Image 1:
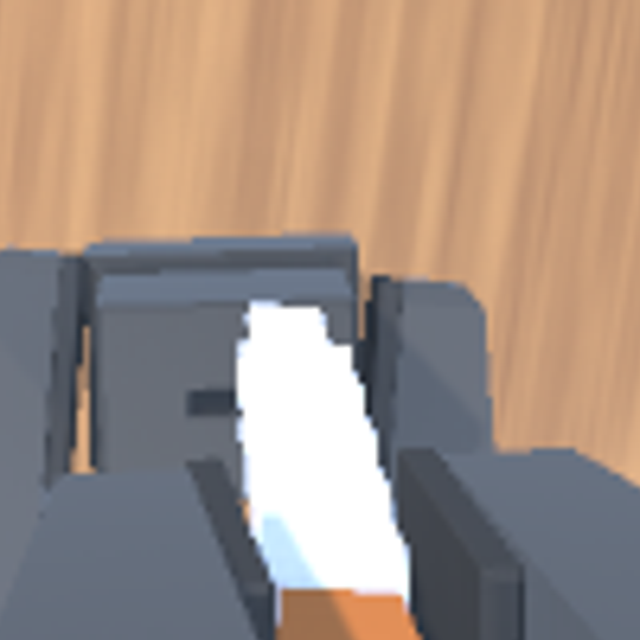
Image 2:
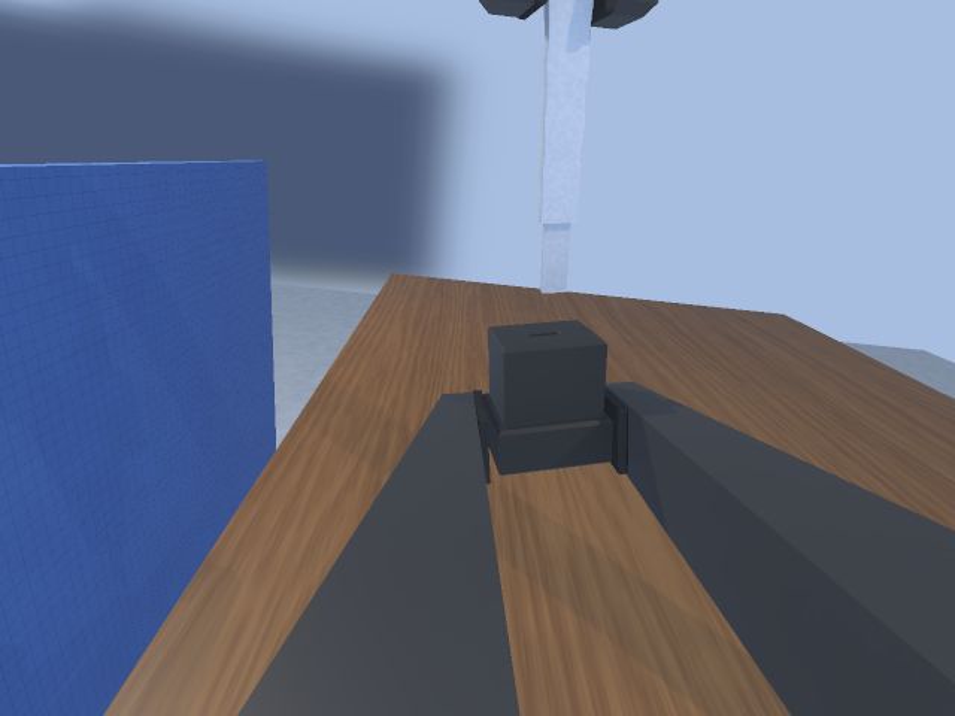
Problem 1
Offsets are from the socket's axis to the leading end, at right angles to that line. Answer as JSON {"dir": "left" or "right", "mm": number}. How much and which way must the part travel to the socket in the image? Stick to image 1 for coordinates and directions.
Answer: {"dir": "left", "mm": 3.6}

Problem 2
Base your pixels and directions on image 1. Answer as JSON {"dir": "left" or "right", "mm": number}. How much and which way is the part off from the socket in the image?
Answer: {"dir": "right", "mm": 3.6}

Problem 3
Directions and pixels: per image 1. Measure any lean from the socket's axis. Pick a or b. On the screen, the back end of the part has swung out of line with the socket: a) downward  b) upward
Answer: a

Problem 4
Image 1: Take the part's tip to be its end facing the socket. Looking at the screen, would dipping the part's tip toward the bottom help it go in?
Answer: Yes

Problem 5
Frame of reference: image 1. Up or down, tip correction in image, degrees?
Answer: Down 6°

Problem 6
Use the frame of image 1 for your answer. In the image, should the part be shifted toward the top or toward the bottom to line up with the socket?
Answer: Toward the bottom
